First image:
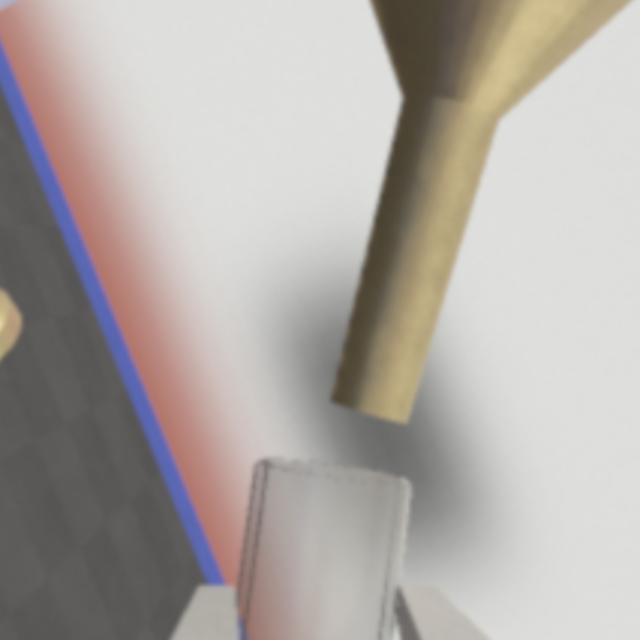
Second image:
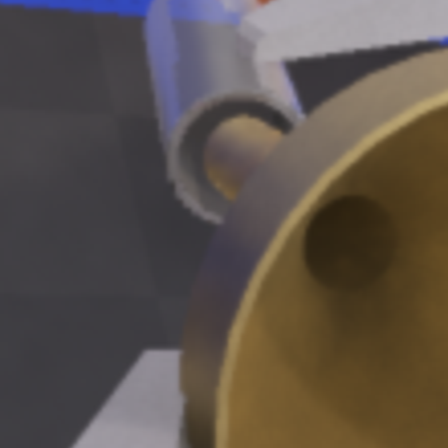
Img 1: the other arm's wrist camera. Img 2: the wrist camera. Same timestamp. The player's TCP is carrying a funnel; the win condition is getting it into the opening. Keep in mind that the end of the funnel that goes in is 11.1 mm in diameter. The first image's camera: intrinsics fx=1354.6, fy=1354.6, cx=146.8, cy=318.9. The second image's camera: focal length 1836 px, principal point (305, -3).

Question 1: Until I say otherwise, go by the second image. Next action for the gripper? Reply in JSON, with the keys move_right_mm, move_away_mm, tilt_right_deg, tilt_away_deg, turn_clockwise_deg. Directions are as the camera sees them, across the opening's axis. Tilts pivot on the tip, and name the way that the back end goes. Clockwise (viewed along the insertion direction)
{"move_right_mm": -0.3, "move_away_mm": 3.3, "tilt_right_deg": -13, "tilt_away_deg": 3, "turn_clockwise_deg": 0}

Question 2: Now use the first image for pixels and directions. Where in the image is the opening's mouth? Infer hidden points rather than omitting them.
(332, 471)

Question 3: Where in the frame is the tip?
(368, 412)

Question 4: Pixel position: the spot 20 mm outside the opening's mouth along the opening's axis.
(354, 297)

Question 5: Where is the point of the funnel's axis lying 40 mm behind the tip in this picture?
(461, 68)

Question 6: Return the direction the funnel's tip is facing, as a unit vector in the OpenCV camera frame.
[-0.26, 0.97, 0.02]

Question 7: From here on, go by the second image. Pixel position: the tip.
(241, 155)

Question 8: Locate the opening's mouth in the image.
(240, 159)

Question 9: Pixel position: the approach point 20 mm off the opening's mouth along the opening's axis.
(258, 225)

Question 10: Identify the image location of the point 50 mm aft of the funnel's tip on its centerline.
(409, 291)

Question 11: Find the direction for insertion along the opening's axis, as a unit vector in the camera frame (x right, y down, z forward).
[-0.13, -0.27, 0.95]

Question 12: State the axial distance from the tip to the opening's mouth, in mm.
7.3 mm

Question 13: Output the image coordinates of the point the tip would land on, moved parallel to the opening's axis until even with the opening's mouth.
(235, 133)

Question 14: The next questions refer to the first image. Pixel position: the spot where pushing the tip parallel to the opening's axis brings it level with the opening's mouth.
(360, 476)

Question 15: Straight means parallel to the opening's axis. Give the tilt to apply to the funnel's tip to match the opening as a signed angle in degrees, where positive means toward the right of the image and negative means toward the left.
+8°
